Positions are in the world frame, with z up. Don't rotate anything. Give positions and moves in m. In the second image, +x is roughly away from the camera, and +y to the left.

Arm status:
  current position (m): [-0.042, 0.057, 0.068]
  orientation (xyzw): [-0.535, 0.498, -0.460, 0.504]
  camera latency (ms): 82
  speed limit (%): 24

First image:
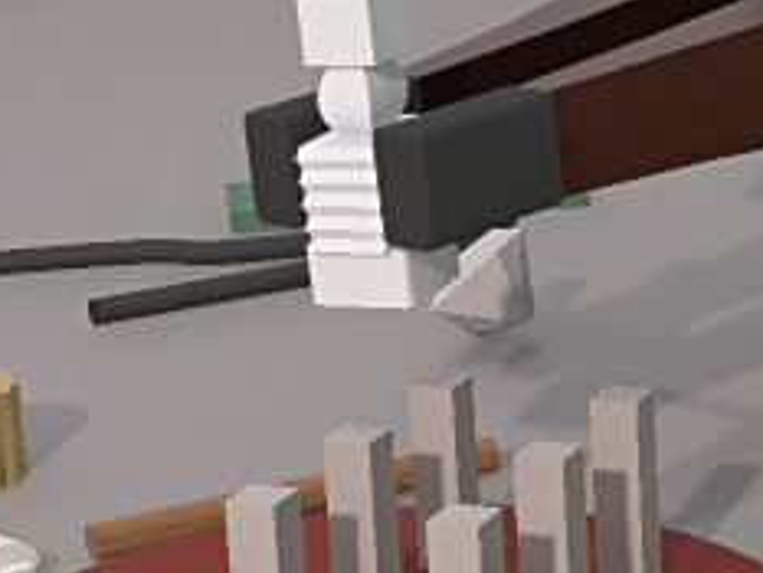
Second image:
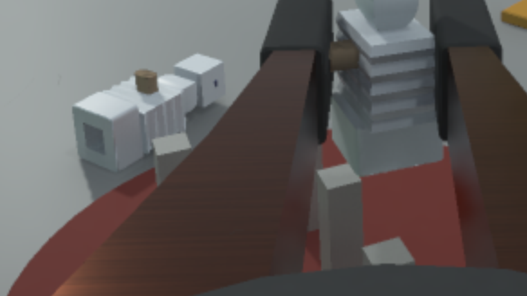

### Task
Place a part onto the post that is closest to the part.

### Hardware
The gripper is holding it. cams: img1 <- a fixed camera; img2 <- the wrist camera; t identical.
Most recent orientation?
[-0.535, 0.498, -0.460, 0.504]

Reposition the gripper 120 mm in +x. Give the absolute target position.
[0.078, 0.057, 0.068]
